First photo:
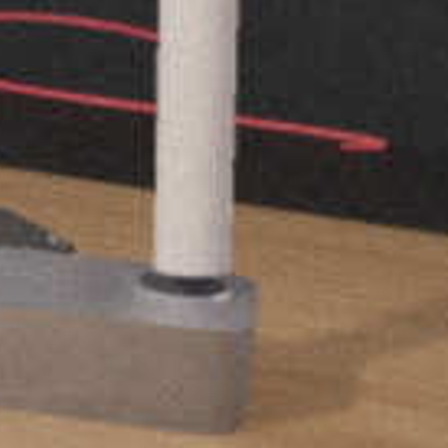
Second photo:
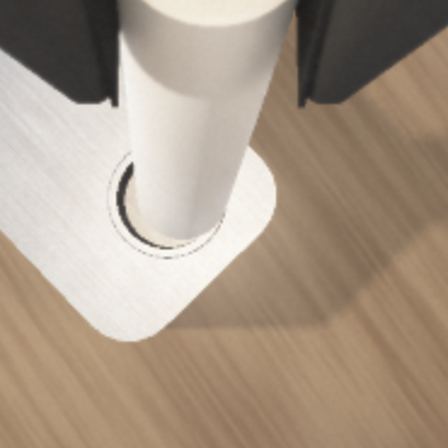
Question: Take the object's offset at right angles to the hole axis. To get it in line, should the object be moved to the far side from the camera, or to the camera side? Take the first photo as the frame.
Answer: To the camera side, 2.6 mm.
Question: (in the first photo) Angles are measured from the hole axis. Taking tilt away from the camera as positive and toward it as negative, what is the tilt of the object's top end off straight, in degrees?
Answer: +8°
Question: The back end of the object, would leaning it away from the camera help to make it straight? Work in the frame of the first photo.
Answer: No
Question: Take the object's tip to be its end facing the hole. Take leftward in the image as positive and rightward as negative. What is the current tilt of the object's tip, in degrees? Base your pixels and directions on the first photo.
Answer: -4°
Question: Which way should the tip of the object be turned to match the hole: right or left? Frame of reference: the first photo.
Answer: Left
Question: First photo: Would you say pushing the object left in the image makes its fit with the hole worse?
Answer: No
